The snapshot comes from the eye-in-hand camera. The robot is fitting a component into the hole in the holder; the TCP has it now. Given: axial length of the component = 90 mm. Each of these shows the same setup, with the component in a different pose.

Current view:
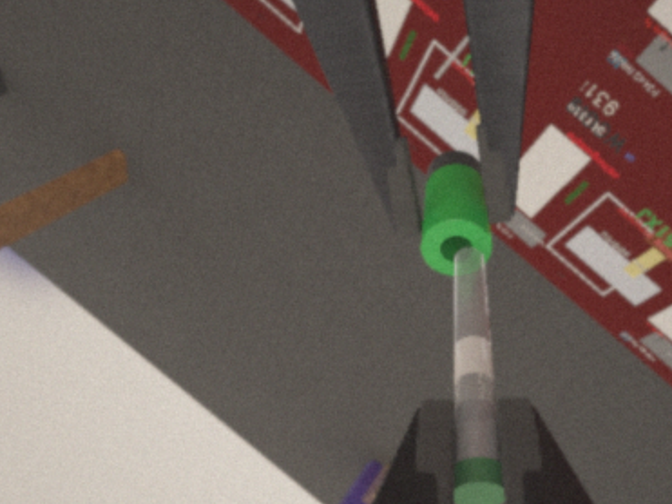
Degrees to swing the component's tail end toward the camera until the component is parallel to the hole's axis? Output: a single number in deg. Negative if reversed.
0
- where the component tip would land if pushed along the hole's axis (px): (469, 257)

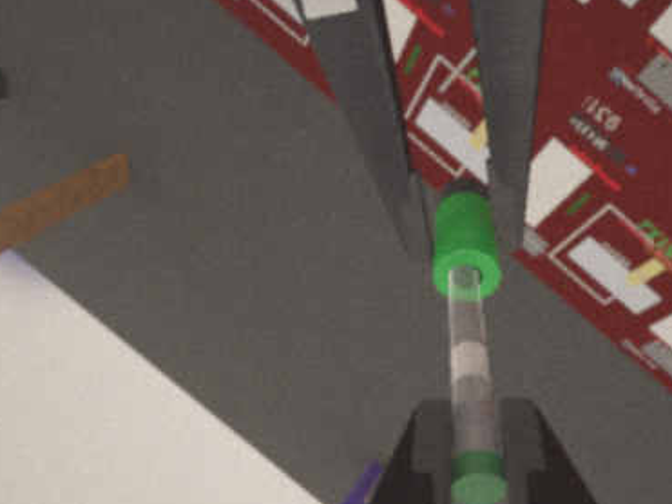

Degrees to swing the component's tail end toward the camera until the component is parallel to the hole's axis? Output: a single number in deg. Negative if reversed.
-6
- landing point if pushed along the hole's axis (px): (463, 273)

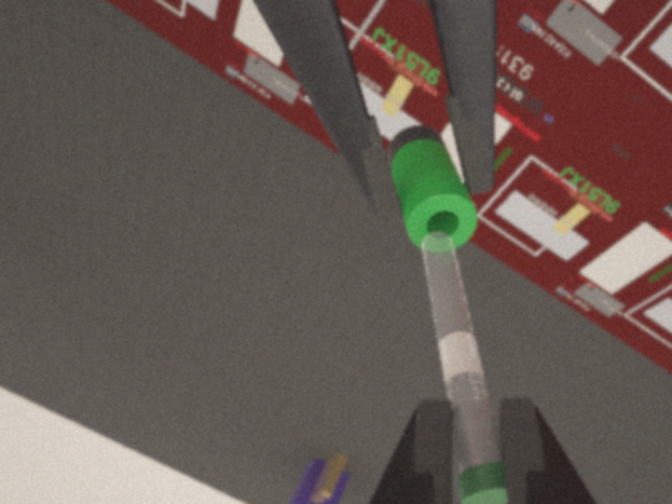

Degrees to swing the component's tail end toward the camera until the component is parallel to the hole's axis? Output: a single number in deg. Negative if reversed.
3
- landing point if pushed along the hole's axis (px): (434, 234)

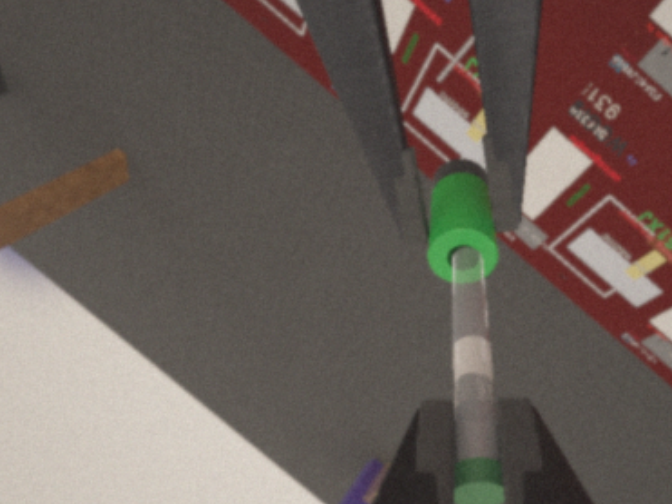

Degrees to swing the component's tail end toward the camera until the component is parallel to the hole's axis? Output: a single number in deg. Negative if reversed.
0
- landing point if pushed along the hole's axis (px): (467, 257)

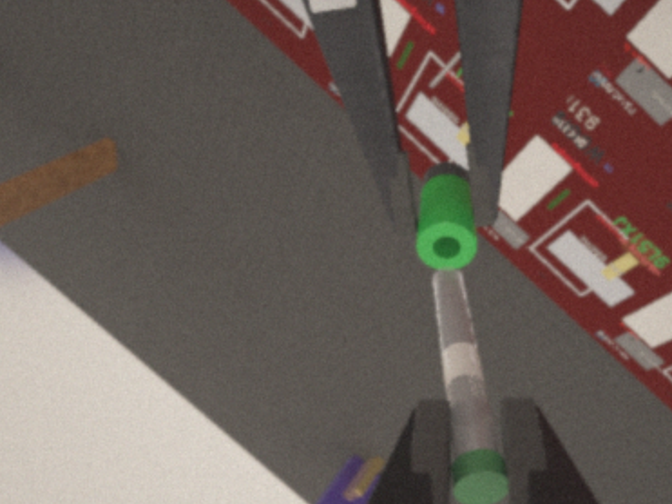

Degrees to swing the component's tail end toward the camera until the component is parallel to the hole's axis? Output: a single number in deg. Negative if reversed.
-7
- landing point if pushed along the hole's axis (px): (447, 234)

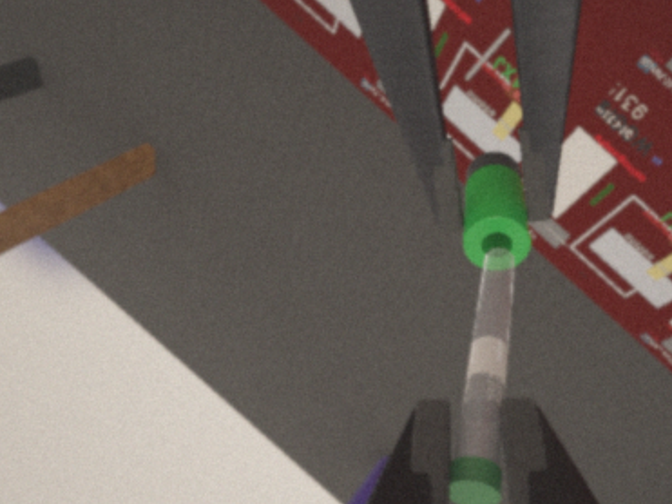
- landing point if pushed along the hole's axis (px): (499, 241)

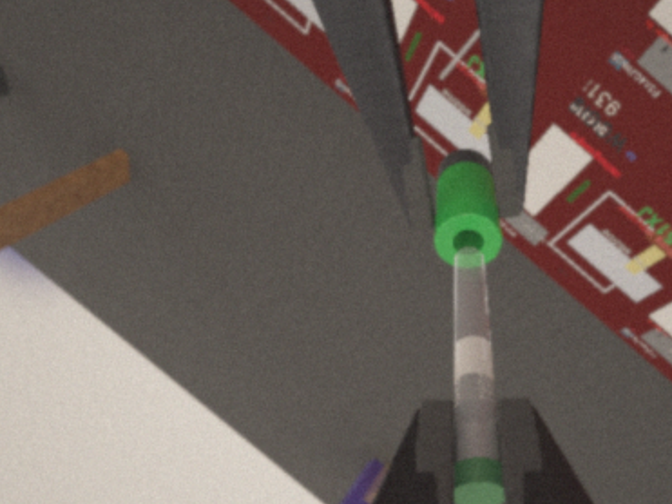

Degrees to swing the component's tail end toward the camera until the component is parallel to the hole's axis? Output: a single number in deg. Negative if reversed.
0
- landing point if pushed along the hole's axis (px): (468, 242)

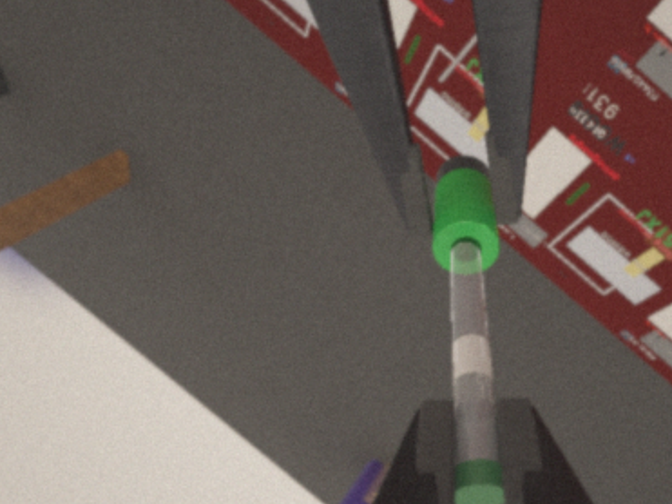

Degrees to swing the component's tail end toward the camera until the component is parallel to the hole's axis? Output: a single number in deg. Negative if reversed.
2
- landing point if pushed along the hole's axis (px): (464, 239)
